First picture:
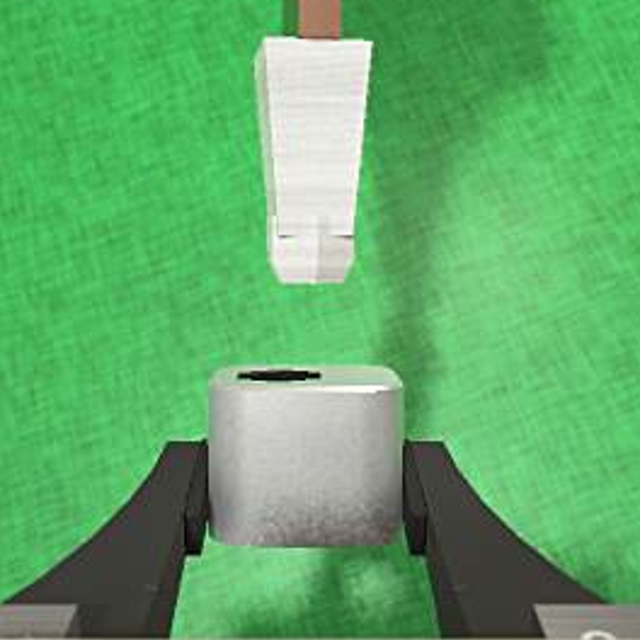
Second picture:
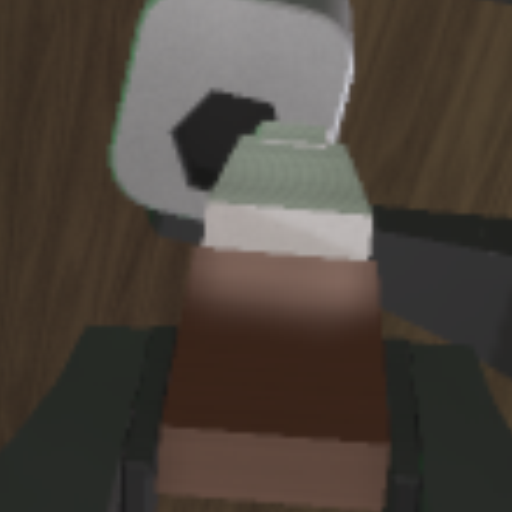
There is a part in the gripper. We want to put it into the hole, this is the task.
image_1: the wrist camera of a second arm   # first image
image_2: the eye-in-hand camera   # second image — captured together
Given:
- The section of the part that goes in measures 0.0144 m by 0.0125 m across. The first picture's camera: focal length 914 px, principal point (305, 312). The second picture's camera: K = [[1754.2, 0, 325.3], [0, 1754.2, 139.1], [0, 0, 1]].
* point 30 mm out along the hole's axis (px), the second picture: (215, 232)
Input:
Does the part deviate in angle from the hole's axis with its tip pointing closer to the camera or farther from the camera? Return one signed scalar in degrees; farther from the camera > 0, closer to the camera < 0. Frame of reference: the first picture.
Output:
0
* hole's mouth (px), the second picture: (229, 145)
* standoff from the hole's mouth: 15.6 mm
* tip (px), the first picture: (309, 281)
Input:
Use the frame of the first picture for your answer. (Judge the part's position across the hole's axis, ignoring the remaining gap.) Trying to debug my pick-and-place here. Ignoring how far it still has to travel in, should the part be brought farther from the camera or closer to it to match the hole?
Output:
Farther
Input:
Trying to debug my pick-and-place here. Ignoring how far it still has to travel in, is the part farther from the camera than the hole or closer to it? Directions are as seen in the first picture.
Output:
Closer
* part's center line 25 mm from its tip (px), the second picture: (285, 242)
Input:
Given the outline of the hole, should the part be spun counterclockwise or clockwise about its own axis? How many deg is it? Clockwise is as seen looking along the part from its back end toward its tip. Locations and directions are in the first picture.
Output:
9 deg clockwise
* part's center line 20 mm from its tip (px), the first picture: (309, 152)
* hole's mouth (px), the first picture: (279, 375)
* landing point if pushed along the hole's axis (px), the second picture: (292, 122)
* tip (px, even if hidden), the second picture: (290, 163)
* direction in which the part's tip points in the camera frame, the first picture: [0.00, 1.00, 0.06]
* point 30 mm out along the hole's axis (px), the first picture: (279, 192)
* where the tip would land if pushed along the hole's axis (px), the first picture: (309, 381)
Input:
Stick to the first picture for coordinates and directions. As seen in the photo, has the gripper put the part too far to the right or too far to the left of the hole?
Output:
It has put it too far to the right.
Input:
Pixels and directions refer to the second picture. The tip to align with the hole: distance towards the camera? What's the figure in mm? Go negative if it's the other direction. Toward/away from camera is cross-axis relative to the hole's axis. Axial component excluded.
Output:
-4.0
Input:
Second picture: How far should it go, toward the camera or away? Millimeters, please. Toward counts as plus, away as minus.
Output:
-4.0 mm
